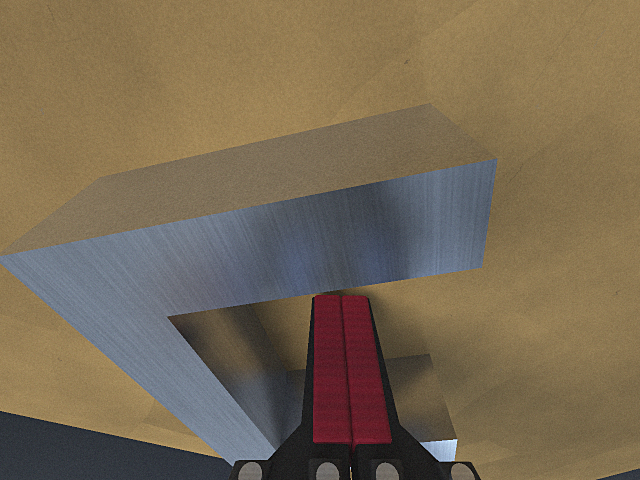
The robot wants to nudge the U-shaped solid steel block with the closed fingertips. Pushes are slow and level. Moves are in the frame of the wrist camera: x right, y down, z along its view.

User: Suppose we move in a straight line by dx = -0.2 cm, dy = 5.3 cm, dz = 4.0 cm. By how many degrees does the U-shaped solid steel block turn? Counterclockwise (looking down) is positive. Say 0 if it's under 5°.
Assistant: -12

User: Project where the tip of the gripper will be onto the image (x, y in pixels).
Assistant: [330, 402]

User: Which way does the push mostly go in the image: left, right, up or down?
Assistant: down

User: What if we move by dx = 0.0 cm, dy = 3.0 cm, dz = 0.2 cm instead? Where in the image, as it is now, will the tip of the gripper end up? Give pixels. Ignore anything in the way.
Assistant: [339, 394]
